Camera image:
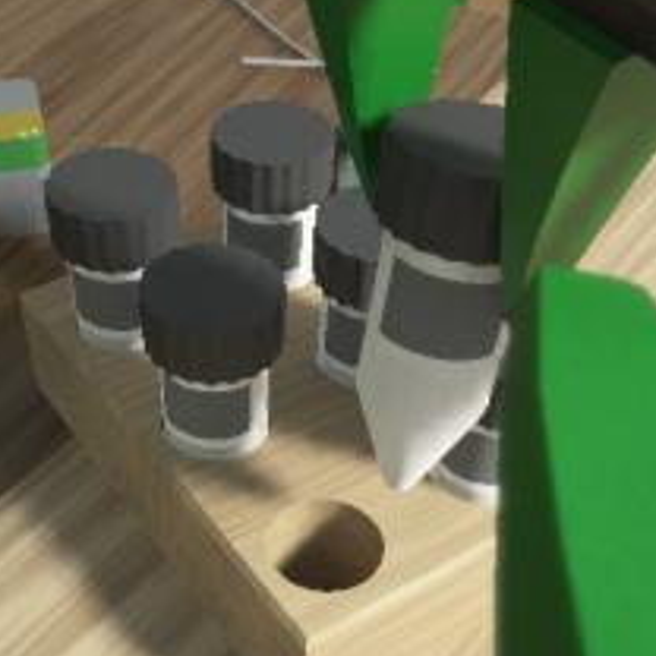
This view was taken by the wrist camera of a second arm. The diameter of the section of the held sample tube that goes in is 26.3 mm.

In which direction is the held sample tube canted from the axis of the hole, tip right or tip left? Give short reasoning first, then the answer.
Tip at (398, 480)
50 mm back along its center line: (452, 268)
If it were straight, that would be at (432, 287)
The difference has a component of 18.1 px right
At about 5.67 px/mm, that's 18.1 / 5.67 = 3.2 mm
Its top leans asin(3.2 / 50) = 4° that way, so its tip points left
So: Left
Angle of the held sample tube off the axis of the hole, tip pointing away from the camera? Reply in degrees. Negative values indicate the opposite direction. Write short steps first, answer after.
If it were straight, the held sample tube would be seen about 43° from end-on
It's seen about 52° from end-on
Its top leans 52 - 43 = 9° farther from the camera, so its tip points closer to the camera
So: -9
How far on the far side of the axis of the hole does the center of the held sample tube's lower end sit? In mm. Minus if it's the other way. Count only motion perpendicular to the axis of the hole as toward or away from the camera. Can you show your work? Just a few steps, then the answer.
Tip at (398, 480), hole at (324, 544)
Gap along the axis ≈ 20.6 mm
Pushed straight in, it lands at (387, 541)
Its miss has a component of 11.3 px farther from the camera
Scale that way ≈ 3.37 px/mm
Offset = 11.3 / 3.37 = 3.4 mm
So: 3.4
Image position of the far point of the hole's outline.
(332, 499)
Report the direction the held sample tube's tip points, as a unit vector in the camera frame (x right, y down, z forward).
[-0.12, 0.72, 0.69]
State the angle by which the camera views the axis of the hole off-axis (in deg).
39
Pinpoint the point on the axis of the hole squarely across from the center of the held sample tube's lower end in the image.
(331, 483)
